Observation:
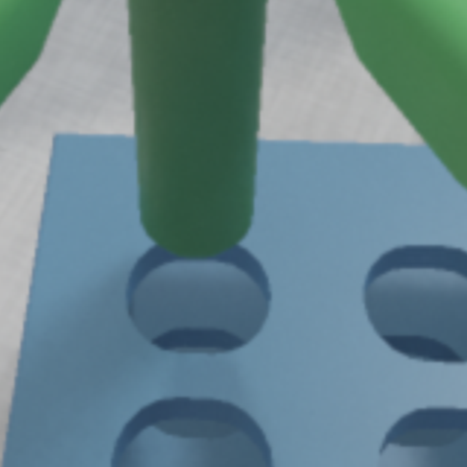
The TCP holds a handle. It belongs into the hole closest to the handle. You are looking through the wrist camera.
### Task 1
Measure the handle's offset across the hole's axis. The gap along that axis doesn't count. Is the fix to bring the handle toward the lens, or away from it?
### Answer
Toward the lens, 2.9 mm.

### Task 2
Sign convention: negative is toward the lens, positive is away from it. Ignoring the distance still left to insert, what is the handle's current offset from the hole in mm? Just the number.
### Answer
2.9

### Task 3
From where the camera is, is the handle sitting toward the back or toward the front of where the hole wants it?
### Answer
back
